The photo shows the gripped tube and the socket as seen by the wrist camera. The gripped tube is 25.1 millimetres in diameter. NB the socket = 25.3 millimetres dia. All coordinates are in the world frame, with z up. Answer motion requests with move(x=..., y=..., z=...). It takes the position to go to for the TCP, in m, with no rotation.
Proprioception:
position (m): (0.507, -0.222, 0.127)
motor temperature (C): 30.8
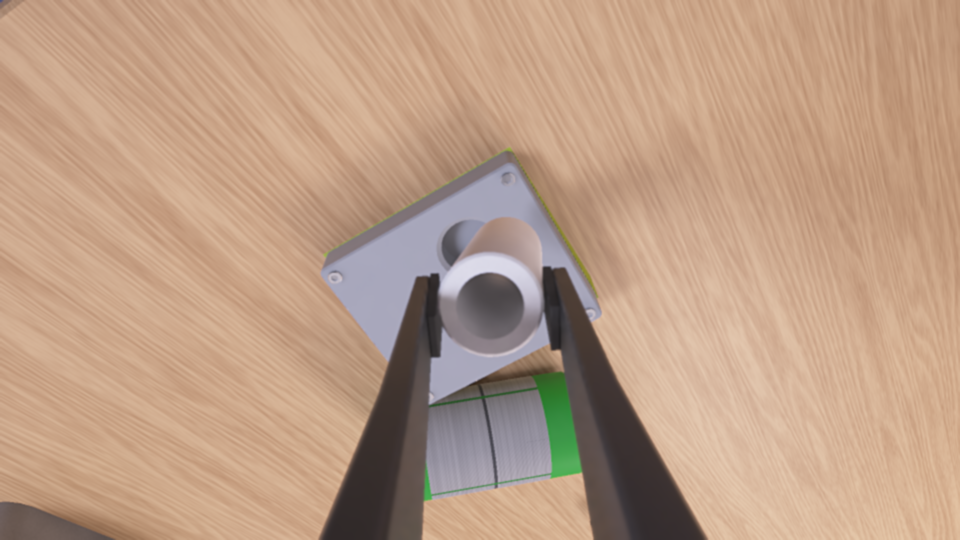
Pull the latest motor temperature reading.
30.8 C
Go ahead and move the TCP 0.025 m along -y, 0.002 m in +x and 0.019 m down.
move(x=0.509, y=-0.247, z=0.108)
